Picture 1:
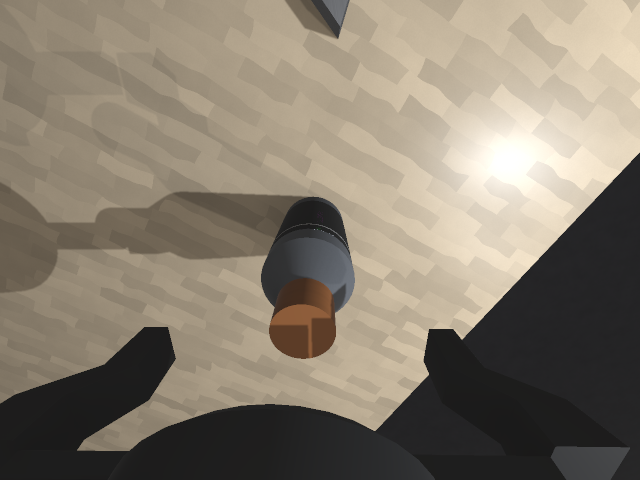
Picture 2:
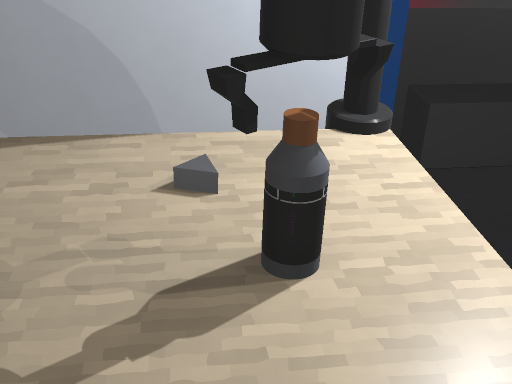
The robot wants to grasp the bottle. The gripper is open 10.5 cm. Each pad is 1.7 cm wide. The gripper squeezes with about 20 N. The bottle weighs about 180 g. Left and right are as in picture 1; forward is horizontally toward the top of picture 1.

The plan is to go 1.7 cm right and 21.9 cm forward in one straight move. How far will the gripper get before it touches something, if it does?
All the way
